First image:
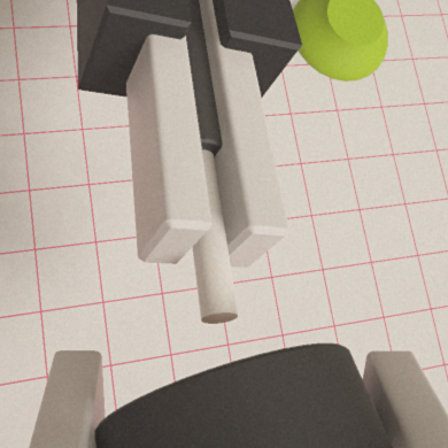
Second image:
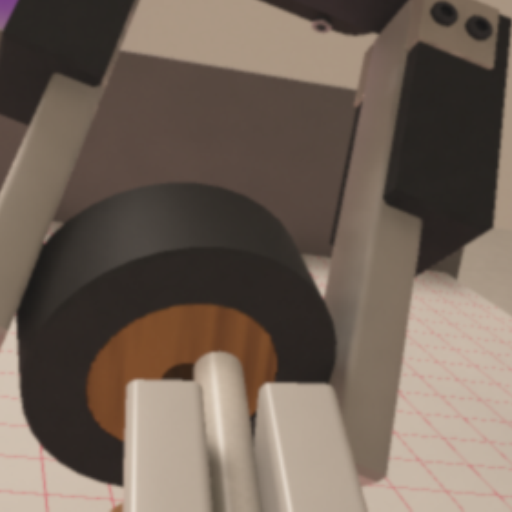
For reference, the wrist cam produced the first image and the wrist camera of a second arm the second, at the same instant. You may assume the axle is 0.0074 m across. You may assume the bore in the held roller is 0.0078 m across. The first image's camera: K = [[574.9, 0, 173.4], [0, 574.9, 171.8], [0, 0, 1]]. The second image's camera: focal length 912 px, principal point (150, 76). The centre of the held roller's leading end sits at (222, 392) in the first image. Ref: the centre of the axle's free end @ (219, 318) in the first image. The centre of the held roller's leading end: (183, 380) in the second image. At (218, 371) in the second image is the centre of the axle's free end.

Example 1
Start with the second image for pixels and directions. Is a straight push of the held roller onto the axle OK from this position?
Not yet. Tilt the held roller's tail end 9° to the right and 6° away from the viewer, pivoting on its leading end. Shift the held roller 5.6 mm to the right and 11.2 mm toward the viewer. Then slide it straight on.
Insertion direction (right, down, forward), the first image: [-0.09, -0.86, 0.51]
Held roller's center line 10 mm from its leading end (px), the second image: (171, 338)
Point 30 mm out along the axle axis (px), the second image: (206, 260)
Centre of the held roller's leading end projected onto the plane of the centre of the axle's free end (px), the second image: (186, 432)
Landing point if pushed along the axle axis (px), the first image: (215, 335)
